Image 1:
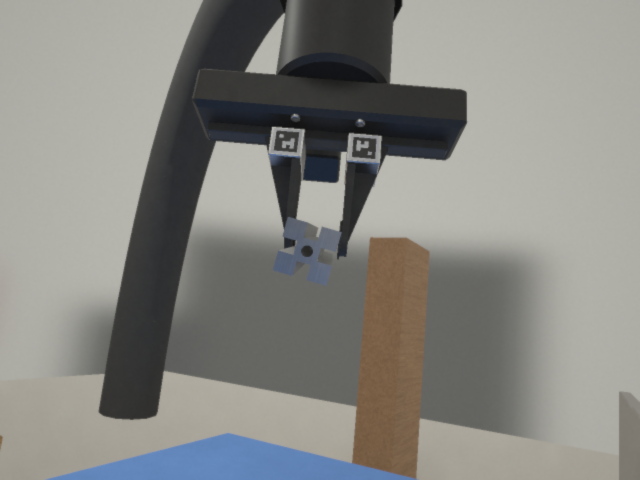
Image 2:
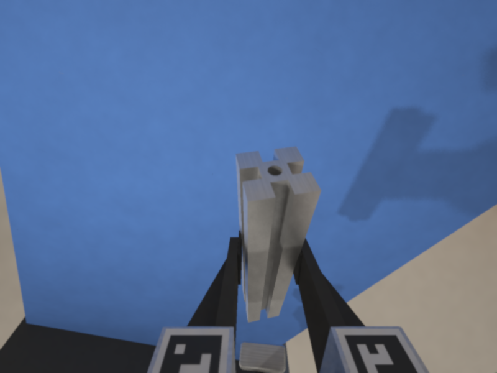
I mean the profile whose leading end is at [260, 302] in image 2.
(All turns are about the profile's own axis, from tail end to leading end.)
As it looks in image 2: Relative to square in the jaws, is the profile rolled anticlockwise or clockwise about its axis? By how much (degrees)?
11° anticlockwise

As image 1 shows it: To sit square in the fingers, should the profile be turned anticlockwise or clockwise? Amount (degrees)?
11° anticlockwise

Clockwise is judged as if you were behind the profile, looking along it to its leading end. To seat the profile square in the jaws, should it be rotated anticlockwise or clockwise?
clockwise

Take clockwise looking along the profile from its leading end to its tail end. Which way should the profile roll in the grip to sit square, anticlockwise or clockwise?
anticlockwise
